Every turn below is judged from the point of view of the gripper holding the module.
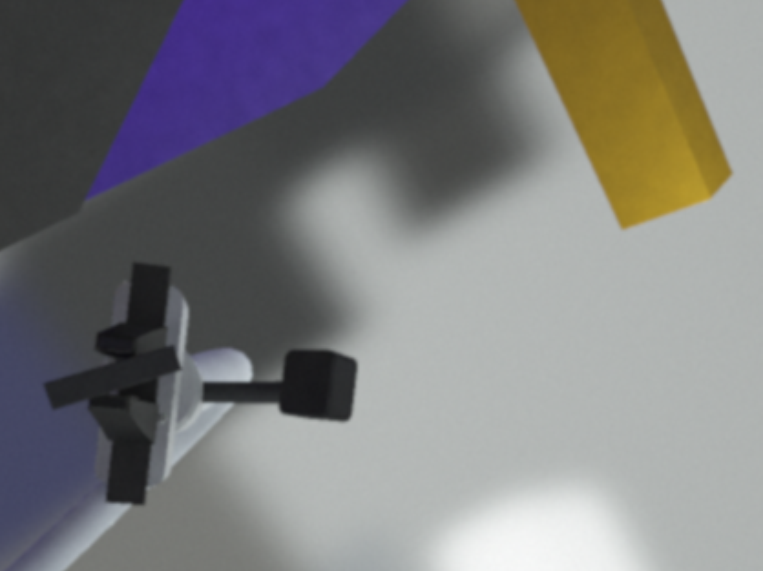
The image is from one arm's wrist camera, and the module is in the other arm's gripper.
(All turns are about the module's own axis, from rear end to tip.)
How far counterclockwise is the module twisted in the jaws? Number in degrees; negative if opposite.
-25
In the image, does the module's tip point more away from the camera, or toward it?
toward
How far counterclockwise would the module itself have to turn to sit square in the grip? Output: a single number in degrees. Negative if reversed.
25
